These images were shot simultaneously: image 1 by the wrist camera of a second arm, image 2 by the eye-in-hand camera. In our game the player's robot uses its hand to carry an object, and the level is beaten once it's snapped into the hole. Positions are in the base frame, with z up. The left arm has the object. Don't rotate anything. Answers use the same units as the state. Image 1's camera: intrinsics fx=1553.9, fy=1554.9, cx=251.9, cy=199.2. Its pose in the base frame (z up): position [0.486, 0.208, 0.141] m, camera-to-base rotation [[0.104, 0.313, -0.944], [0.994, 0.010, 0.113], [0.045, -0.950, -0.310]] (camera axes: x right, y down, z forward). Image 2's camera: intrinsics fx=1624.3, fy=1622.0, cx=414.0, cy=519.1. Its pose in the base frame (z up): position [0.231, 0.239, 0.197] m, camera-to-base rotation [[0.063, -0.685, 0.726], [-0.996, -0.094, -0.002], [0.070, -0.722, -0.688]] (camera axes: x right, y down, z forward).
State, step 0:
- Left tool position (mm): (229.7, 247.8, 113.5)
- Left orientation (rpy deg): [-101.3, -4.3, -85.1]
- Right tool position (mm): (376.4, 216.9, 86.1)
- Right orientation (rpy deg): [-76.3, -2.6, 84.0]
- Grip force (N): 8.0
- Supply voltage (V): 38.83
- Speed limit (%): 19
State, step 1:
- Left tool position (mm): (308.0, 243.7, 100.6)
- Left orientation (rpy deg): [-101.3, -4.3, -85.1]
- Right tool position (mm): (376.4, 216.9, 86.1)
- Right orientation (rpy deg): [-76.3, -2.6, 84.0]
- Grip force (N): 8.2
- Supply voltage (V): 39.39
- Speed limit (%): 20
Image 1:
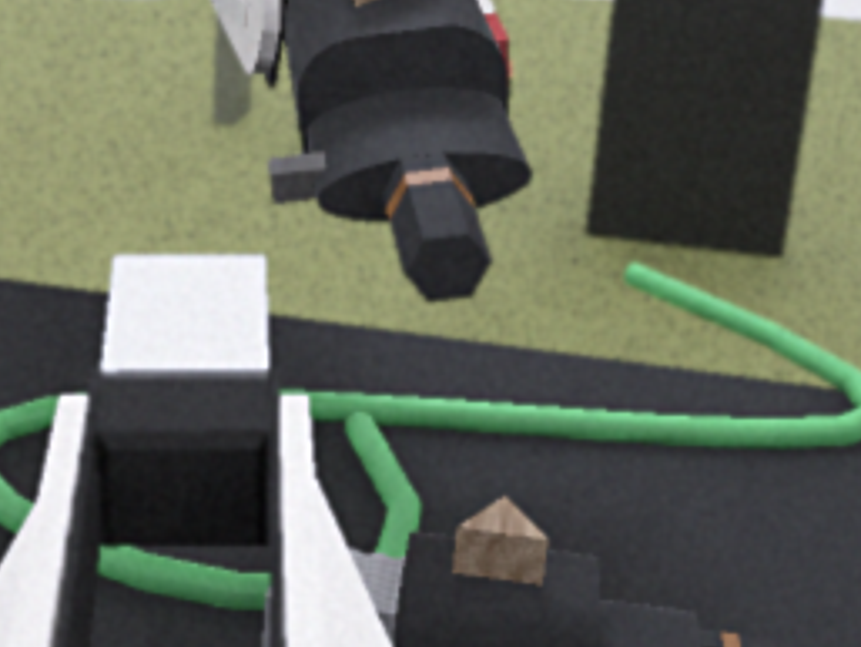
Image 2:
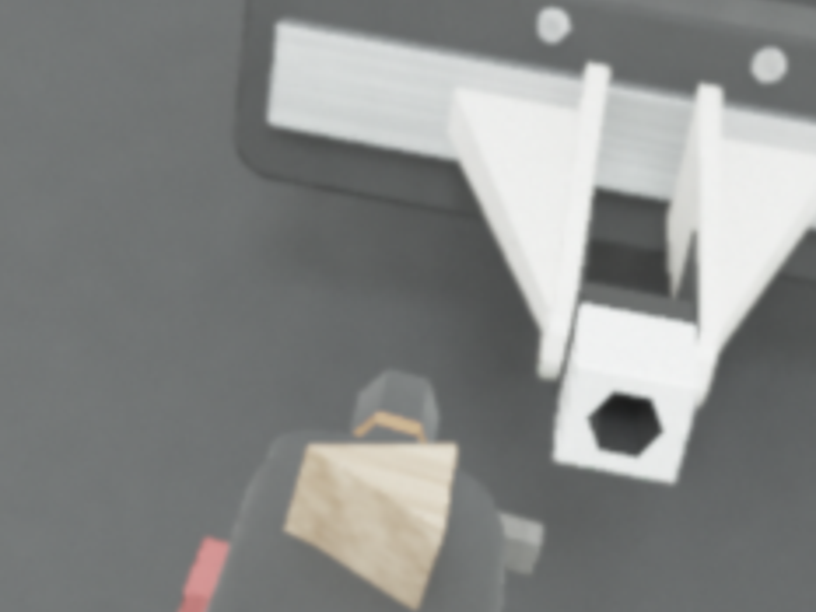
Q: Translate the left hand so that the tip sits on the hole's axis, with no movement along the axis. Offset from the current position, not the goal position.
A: (-2.2, -22.9, -1.3)
